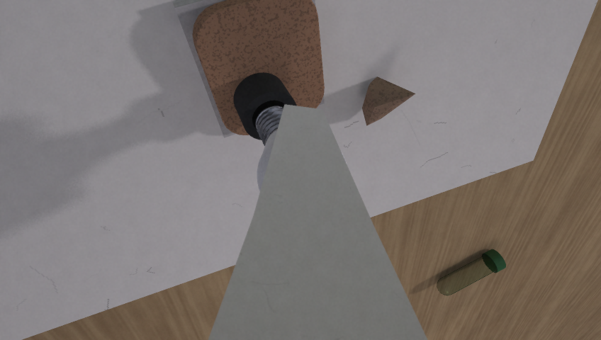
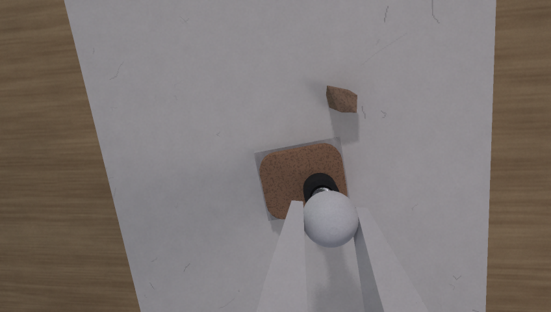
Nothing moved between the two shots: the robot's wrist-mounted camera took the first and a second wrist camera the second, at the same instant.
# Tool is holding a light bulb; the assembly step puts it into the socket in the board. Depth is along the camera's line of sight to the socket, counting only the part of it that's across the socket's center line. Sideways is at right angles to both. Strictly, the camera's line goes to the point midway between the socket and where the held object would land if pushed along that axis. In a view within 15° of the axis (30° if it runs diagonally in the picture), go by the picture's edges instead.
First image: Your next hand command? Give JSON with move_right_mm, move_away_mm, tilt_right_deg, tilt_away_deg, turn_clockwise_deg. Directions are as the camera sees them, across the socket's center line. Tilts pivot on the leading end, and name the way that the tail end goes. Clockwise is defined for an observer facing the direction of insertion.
{"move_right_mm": 0.1, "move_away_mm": 0.0, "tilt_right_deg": 0, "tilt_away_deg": 0, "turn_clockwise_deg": 0}
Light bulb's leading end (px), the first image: [272, 120]
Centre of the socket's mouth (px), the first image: [270, 117]
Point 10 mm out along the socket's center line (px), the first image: [279, 132]
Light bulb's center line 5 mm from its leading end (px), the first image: [276, 128]
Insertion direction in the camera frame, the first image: [-0.36, -0.65, 0.67]
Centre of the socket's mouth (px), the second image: [322, 196]
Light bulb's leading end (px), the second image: [322, 197]
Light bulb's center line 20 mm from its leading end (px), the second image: [326, 210]
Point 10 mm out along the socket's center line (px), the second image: [324, 202]
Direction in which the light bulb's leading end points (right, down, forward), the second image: [0.03, -0.22, 0.98]
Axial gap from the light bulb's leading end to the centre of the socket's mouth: 2 mm
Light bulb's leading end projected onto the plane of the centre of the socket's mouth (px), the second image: [322, 196]
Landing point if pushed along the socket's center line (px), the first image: [270, 117]
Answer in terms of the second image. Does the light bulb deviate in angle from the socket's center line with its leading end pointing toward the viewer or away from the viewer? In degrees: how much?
0 deg
